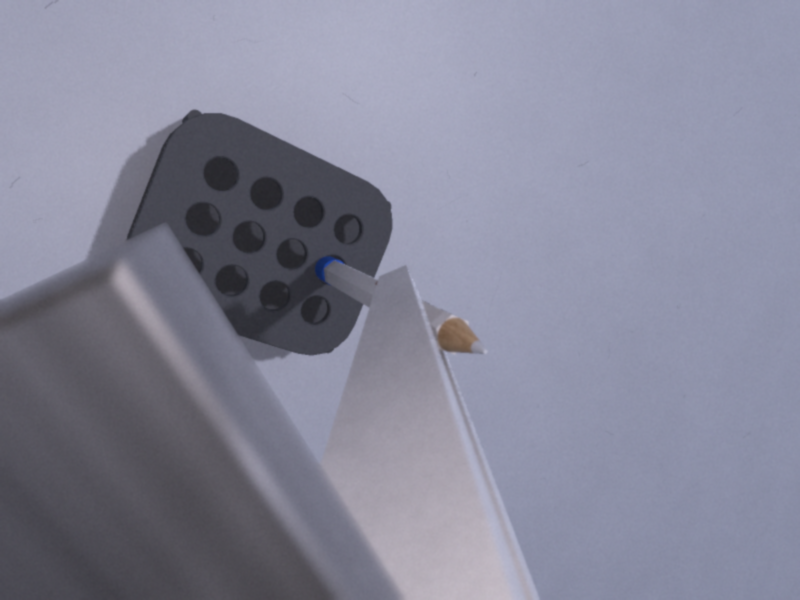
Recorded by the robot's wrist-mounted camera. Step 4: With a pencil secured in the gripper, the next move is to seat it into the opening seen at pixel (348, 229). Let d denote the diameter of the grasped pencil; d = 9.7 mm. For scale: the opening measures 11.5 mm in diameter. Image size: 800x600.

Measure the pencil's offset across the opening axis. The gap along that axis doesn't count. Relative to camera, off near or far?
Near

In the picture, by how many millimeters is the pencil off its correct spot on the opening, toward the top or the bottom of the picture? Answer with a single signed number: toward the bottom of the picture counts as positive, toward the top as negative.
+17.0 mm
